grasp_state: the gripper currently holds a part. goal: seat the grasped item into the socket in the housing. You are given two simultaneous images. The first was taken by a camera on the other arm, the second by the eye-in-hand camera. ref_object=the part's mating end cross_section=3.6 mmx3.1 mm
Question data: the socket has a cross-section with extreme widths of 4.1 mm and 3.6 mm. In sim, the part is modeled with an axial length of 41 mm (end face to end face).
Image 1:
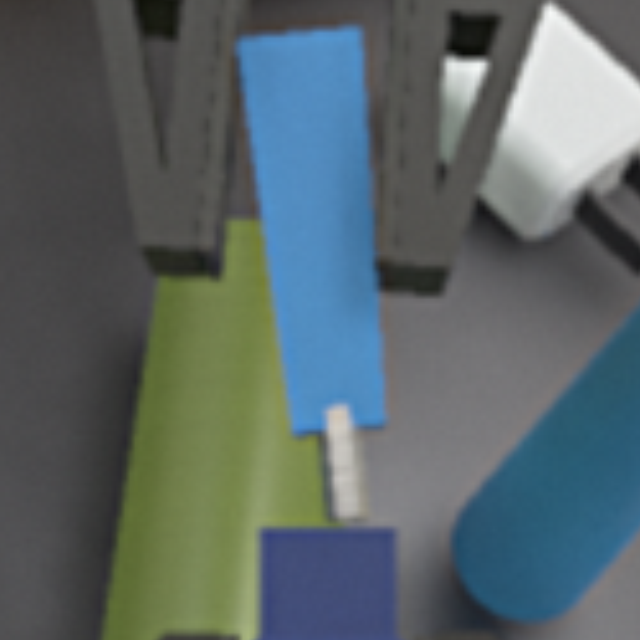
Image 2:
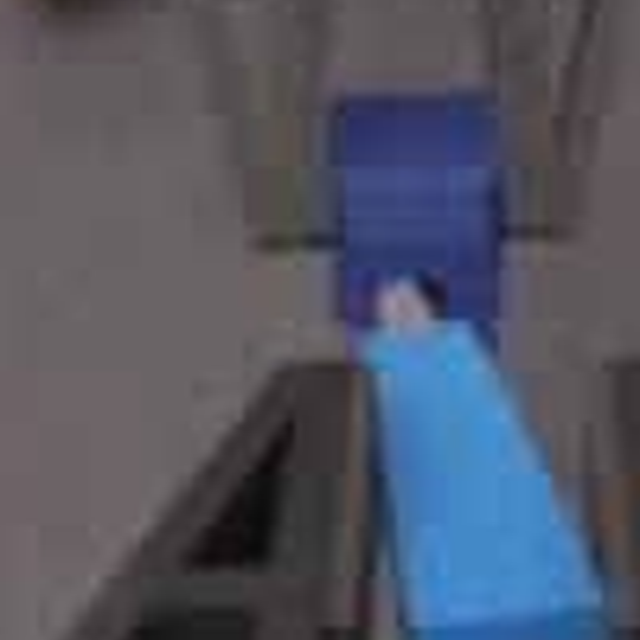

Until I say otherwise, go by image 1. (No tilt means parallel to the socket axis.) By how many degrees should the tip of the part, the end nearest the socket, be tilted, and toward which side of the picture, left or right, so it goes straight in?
6° to the left
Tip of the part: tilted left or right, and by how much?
Right by 6°
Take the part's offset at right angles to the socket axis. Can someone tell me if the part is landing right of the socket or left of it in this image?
It's landing right of it.
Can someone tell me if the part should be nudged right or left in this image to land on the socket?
It should be nudged left.
